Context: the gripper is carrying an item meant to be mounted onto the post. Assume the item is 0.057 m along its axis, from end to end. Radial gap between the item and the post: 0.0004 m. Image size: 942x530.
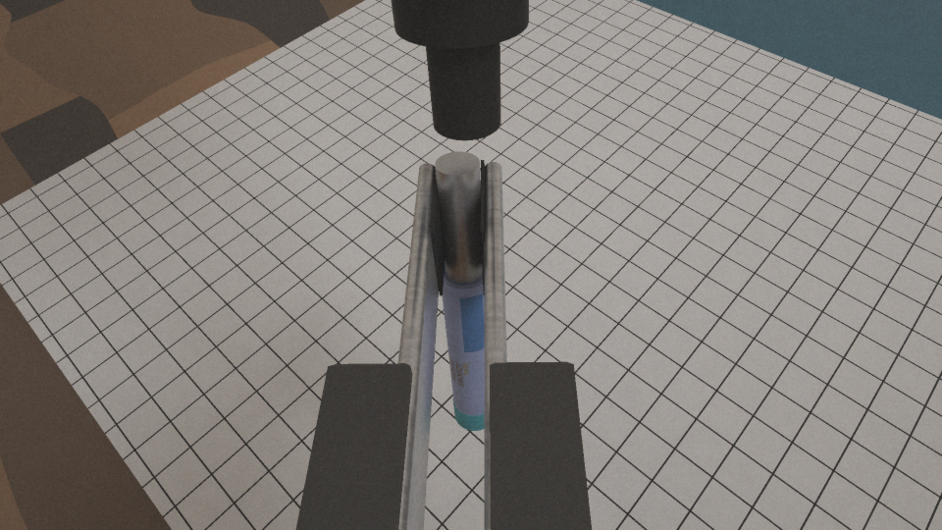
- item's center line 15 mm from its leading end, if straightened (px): (463, 54)
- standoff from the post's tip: 0.0076 m
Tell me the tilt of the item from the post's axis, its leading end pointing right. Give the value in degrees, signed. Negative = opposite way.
0
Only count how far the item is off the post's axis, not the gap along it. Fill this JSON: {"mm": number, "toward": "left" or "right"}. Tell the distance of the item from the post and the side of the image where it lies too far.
{"mm": 2.7, "toward": "right"}
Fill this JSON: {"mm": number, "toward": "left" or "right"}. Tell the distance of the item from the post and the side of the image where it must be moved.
{"mm": 2.7, "toward": "left"}
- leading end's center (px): (467, 124)
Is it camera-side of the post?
No.
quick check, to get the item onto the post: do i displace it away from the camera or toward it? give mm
toward the camera, 2.9 mm
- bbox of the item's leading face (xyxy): [433, 108, 500, 141]
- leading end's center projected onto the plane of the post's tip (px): (469, 155)
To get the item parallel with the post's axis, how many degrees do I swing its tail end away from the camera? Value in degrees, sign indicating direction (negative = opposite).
1
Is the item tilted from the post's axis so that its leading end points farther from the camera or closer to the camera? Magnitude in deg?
1 degree farther
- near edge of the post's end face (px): (457, 175)
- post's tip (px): (457, 163)
